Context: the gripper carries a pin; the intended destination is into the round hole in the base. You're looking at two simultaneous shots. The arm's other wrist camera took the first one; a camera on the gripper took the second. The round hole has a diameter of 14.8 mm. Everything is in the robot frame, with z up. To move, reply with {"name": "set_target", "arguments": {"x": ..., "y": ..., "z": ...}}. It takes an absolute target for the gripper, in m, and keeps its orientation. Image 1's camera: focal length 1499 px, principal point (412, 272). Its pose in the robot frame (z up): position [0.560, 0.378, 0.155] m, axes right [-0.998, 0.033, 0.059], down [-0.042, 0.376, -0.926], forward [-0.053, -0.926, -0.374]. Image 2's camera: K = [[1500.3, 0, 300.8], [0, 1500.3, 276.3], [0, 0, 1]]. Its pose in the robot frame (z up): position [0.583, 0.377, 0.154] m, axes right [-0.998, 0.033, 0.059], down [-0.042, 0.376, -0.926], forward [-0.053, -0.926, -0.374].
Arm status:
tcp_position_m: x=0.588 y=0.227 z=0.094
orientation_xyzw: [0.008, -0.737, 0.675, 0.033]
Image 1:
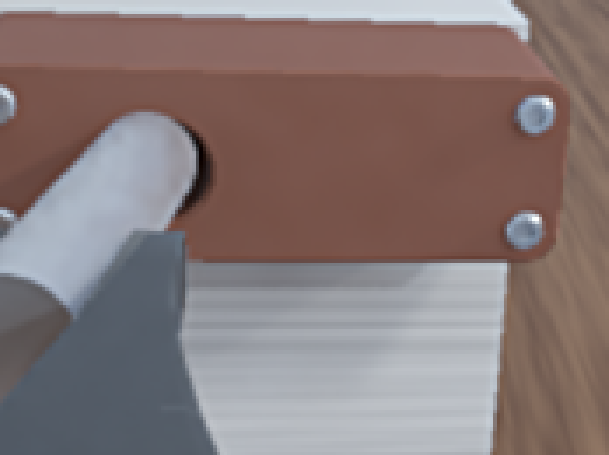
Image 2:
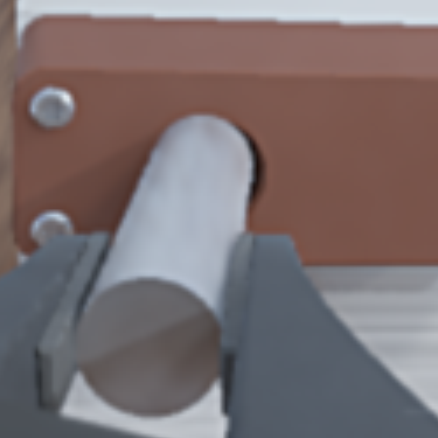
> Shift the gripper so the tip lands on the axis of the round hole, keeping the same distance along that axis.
{"name": "set_target", "arguments": {"x": 0.587, "y": 0.227, "z": 0.091}}
